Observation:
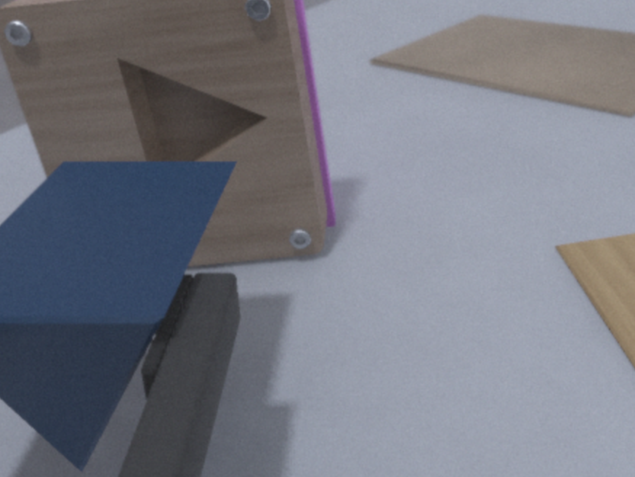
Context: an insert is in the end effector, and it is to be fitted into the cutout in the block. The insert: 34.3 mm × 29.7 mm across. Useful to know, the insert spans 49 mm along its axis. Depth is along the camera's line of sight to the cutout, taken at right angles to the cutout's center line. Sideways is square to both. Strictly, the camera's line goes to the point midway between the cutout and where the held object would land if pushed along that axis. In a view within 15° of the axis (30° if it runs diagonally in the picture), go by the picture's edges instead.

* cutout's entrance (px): (180, 126)
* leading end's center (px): (159, 203)
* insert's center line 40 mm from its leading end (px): (77, 334)
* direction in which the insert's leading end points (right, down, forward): [0.02, -0.44, 0.90]
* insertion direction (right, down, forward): [-0.01, -0.44, 0.90]
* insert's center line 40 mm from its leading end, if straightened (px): (85, 334)
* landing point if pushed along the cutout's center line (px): (186, 155)
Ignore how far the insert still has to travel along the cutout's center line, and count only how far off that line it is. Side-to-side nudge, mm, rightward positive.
-4 mm
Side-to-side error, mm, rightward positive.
4 mm
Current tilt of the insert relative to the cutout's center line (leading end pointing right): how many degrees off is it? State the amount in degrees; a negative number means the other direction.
1
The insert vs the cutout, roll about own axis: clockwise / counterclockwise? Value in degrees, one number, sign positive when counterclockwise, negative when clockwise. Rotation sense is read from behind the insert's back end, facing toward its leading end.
25
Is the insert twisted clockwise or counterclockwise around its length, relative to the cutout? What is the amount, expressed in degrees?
counterclockwise, 25 degrees
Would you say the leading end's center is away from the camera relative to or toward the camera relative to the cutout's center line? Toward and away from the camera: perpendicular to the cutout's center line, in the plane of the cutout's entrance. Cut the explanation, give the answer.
away
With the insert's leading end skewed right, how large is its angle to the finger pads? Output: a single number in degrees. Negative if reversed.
2
